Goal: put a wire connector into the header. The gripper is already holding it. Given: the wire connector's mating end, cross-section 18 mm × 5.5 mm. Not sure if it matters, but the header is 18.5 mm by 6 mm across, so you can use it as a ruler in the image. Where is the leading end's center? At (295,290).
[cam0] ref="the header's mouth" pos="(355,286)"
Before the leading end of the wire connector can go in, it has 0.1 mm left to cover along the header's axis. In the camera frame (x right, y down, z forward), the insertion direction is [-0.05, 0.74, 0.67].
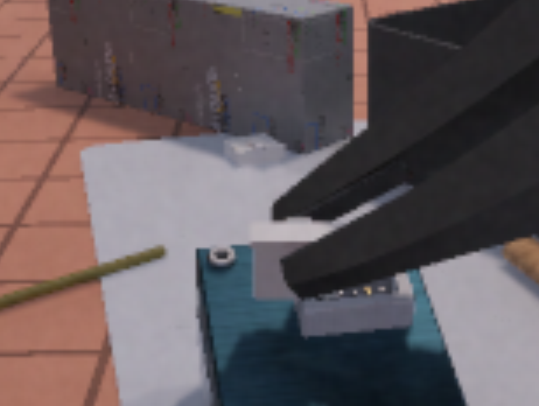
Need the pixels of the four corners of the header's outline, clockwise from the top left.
(310,281), (393,273), (400,292), (315,300)

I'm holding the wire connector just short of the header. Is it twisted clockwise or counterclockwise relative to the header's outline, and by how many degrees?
Clockwise, 8 degrees.

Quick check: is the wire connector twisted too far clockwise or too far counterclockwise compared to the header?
clockwise

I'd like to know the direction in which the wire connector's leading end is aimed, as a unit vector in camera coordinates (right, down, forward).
[-0.05, 0.74, 0.67]

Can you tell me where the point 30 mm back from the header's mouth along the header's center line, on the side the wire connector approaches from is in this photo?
(364,178)

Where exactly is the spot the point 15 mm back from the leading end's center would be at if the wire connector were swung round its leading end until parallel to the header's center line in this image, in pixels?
(298,237)

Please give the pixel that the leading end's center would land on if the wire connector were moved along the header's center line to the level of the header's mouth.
(295,290)

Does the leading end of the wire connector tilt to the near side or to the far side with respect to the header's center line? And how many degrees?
0 degrees

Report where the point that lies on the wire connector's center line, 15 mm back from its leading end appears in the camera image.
(298,237)

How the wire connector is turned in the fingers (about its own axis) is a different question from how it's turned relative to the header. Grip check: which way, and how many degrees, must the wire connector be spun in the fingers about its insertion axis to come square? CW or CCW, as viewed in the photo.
CCW 7°

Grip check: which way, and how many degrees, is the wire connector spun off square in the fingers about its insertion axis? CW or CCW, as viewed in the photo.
CW 7°
